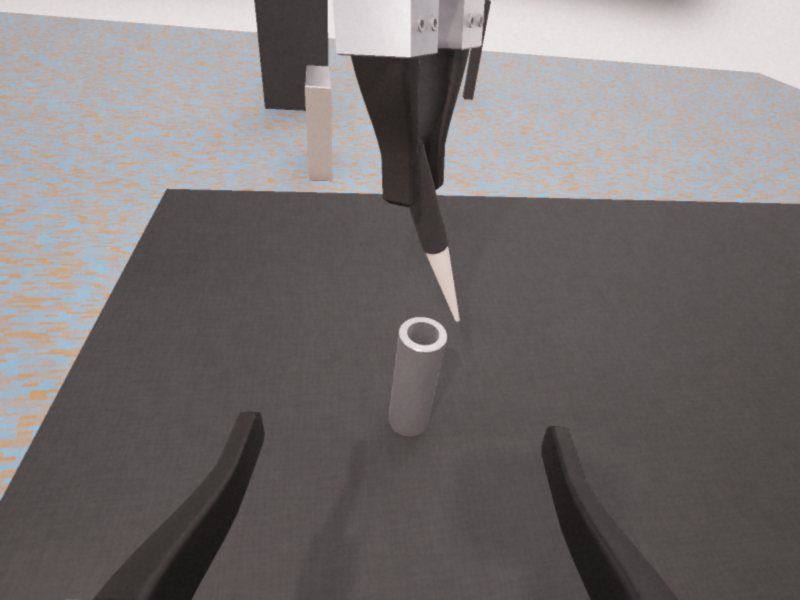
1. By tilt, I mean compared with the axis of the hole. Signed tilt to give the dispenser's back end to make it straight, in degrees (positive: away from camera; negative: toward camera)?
+10°

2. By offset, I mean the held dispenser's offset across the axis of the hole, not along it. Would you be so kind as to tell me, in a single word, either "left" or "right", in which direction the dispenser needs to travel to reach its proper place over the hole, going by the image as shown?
left

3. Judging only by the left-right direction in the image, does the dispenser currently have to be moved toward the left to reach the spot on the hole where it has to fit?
Yes

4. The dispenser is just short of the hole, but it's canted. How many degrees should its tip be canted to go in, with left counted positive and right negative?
+19°

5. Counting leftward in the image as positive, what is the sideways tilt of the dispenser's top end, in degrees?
19°

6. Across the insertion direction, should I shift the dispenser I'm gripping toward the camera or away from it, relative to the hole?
I should shift it toward the camera.

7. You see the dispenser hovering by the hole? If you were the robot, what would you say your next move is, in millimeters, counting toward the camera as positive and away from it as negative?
+8.5 mm

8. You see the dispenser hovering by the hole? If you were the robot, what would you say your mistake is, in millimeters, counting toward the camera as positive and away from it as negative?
-8.5 mm
